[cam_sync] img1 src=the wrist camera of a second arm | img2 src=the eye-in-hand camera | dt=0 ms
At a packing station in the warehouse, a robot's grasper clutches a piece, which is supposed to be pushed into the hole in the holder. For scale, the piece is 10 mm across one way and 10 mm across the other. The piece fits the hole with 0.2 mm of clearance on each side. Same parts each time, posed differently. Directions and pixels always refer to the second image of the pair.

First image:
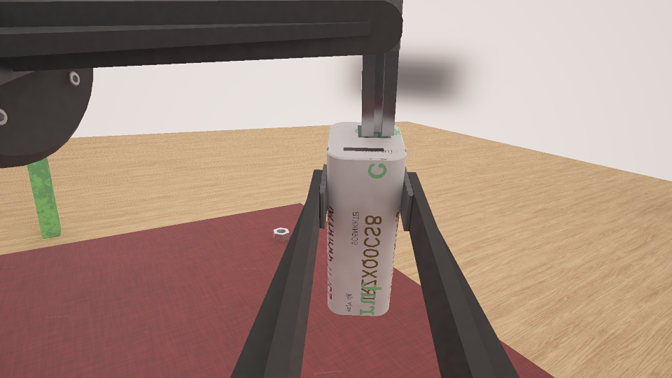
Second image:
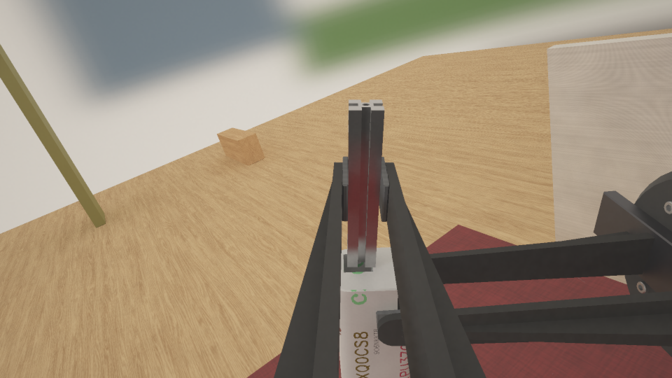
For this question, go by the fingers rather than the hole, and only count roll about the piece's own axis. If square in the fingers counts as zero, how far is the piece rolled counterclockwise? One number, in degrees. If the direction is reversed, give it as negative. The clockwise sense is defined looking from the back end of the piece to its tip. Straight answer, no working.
0
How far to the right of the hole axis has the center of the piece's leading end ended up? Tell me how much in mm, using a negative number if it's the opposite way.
1.2
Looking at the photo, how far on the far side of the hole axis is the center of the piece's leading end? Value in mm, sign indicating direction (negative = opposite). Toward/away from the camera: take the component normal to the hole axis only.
0.9

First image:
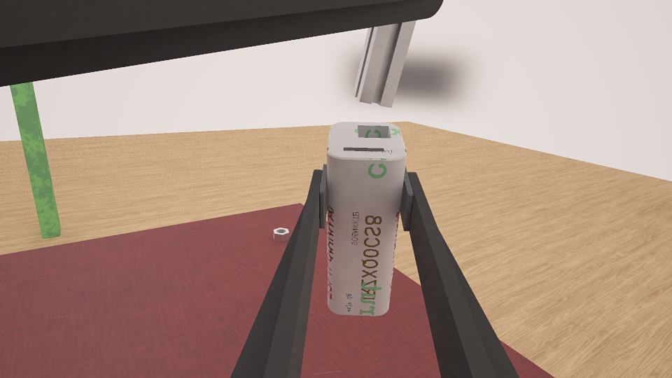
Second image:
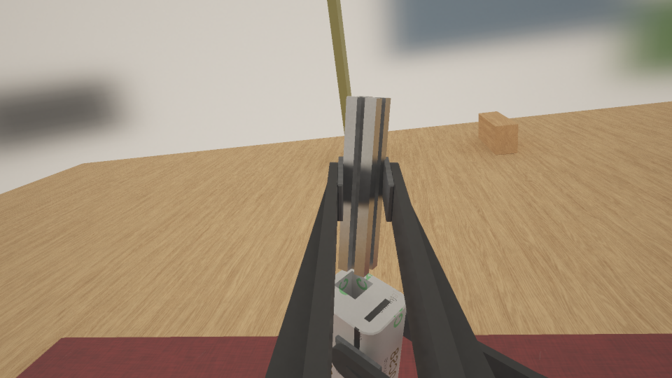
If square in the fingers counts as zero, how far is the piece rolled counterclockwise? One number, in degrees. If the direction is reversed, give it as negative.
-30
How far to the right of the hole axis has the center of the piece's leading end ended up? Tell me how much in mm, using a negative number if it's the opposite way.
1.3
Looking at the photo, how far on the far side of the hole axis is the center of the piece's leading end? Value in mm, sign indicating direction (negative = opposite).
-3.1

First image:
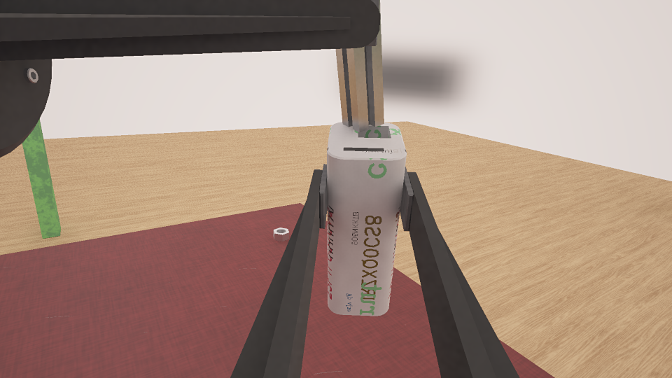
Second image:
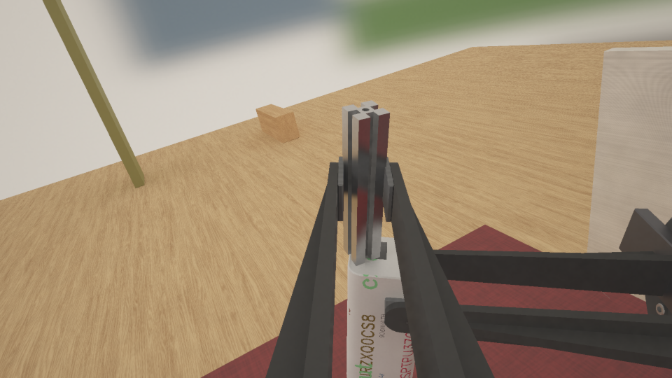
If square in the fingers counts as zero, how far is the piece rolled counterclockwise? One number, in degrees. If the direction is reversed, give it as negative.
28
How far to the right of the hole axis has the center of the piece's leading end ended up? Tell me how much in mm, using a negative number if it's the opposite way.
-4.4
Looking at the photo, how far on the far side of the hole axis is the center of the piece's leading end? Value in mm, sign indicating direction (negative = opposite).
-3.3

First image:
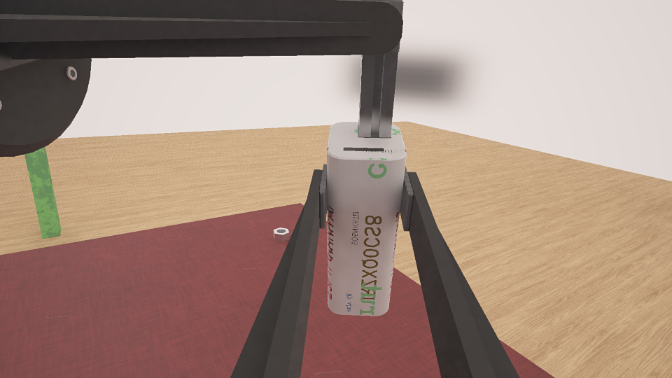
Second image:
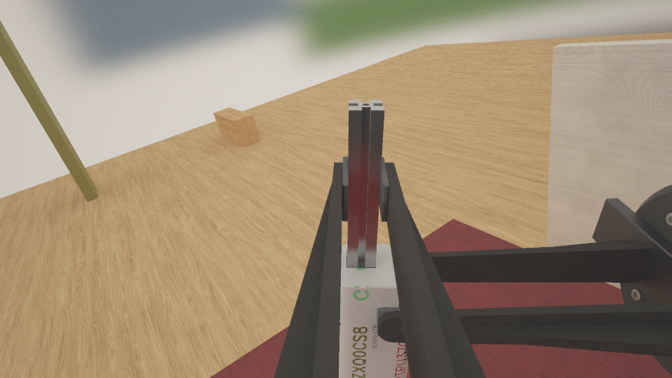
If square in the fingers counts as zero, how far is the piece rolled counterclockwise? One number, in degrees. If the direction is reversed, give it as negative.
0
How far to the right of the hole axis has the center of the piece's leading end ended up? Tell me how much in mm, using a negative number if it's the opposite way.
0.0
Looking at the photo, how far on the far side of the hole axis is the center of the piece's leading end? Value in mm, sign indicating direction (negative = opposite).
0.0

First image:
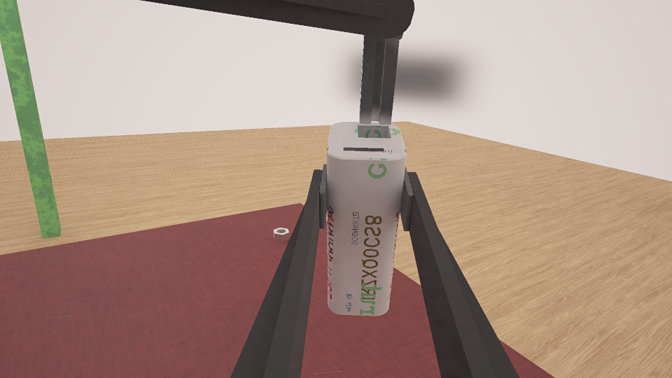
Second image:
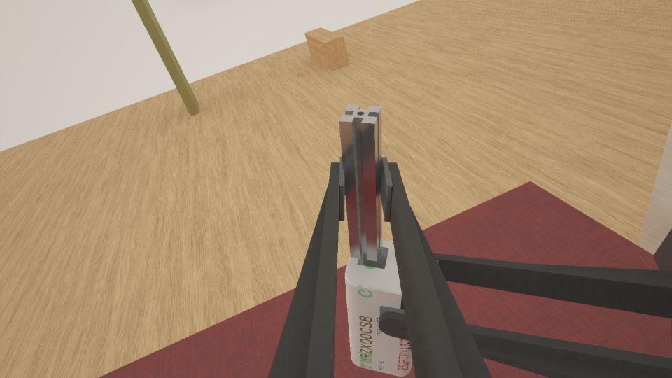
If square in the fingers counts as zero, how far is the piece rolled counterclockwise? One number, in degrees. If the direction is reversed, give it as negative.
-14
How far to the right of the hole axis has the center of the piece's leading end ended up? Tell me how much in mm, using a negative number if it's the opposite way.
-2.6
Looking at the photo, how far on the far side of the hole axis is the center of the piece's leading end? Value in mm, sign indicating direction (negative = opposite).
0.6

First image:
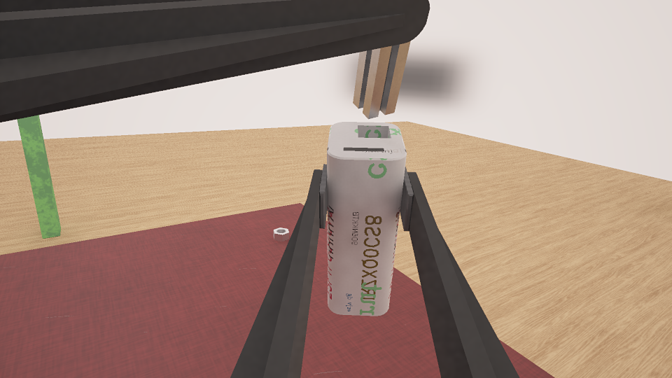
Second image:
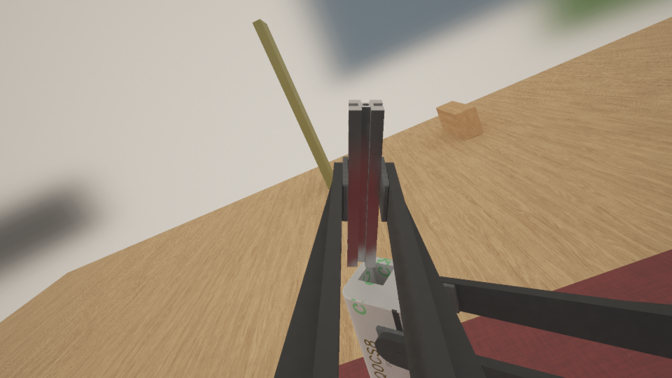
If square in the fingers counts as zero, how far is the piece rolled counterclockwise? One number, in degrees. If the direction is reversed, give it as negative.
0
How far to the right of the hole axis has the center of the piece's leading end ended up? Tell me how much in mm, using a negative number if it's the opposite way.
-4.1
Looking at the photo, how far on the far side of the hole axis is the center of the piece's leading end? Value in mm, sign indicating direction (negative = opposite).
2.8
